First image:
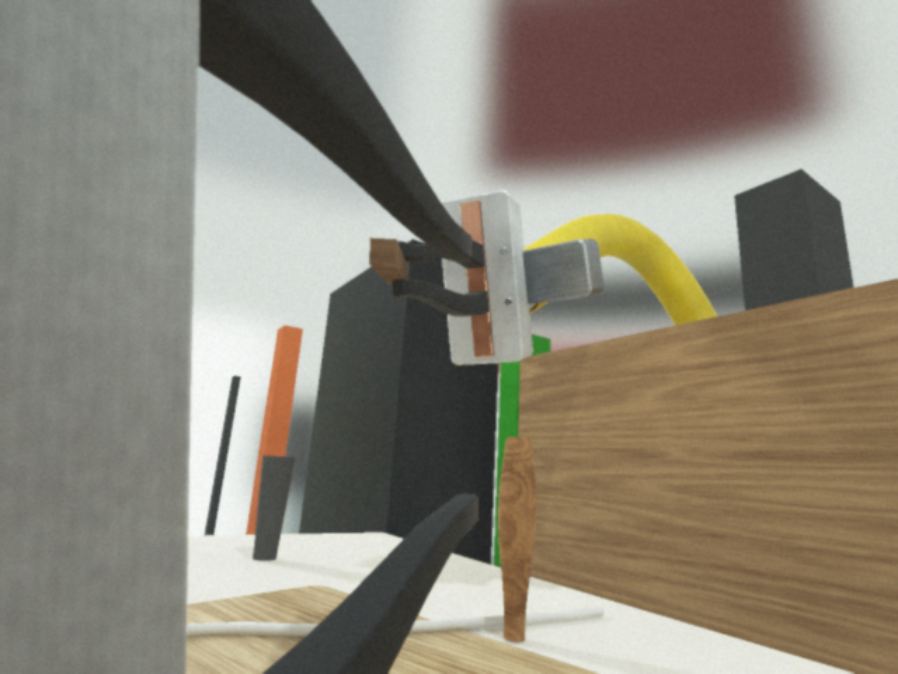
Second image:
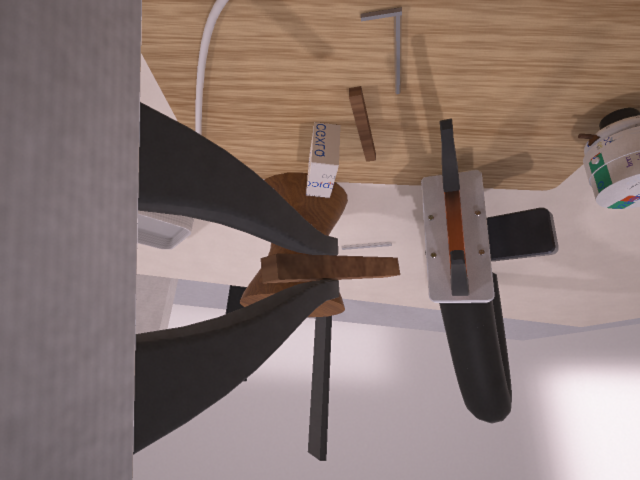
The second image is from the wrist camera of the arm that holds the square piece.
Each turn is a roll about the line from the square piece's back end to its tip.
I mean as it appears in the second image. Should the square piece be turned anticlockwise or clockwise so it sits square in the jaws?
clockwise

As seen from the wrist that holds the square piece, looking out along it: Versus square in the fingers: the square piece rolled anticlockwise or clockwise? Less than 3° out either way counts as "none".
anticlockwise

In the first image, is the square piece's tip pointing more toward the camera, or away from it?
toward

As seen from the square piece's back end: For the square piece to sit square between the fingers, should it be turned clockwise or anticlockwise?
clockwise
